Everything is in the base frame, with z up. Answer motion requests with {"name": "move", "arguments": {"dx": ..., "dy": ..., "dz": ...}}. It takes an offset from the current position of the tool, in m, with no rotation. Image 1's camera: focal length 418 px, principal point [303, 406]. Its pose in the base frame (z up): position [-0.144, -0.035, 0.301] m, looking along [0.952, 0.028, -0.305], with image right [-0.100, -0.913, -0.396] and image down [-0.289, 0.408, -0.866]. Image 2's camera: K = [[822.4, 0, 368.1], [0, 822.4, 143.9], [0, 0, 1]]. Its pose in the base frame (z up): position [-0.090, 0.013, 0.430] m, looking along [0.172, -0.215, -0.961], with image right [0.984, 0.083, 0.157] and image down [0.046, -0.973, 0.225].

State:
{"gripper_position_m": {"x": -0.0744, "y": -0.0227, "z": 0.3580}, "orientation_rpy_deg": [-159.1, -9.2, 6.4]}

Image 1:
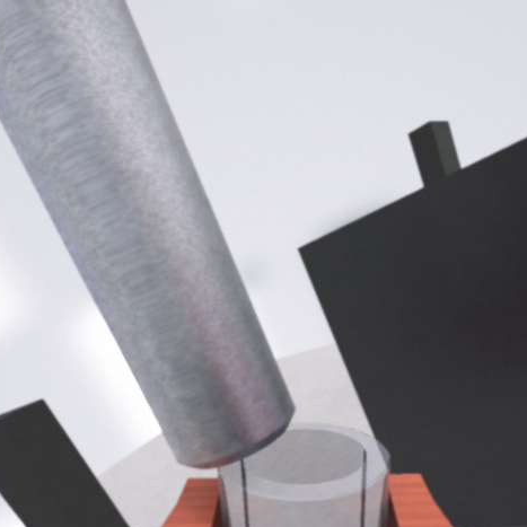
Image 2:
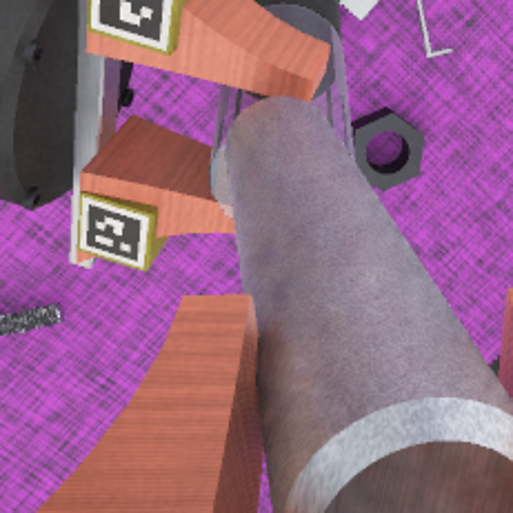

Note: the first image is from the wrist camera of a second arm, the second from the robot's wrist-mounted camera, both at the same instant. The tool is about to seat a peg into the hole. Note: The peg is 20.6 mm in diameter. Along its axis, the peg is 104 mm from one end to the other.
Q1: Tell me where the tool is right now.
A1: {"x": -0.0744, "y": -0.0227, "z": 0.3580}
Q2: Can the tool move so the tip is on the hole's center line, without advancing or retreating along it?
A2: {"name": "move", "arguments": {"dx": 0.0014, "dy": -0.0095, "dz": -0.0038}}
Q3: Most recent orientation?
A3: [-159.1, -9.2, 6.4]
